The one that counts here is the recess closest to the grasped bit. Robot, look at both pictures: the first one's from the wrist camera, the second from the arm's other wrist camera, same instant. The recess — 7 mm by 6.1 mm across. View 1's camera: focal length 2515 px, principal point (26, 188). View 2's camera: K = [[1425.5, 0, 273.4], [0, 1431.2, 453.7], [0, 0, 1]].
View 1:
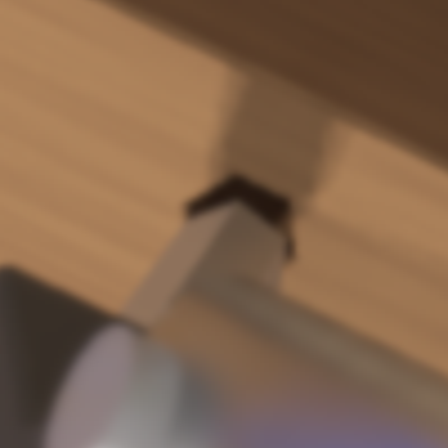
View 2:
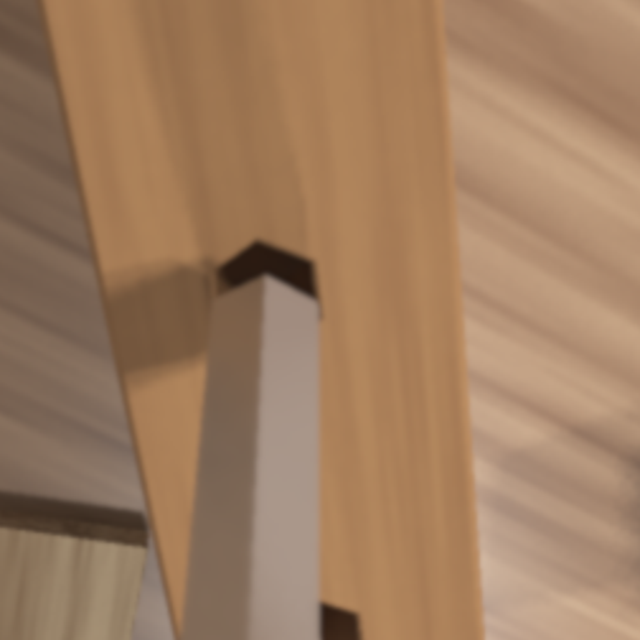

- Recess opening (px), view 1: (240, 230)
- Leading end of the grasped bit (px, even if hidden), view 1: (234, 255)
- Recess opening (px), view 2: (263, 297)
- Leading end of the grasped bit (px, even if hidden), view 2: (265, 322)
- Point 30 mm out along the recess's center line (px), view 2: (287, 623)
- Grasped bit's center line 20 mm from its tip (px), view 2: (253, 577)
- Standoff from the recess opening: 3.2 mm
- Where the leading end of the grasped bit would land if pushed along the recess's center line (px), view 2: (263, 297)
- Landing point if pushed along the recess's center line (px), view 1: (240, 230)

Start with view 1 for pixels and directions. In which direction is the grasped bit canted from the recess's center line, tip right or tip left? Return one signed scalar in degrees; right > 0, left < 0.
6.9

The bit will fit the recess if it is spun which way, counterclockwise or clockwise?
counterclockwise

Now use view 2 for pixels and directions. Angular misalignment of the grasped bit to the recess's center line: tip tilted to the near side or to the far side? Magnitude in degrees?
Near side, 8.4 deg

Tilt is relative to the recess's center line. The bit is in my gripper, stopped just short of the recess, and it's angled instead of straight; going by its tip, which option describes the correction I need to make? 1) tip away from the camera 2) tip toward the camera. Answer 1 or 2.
1
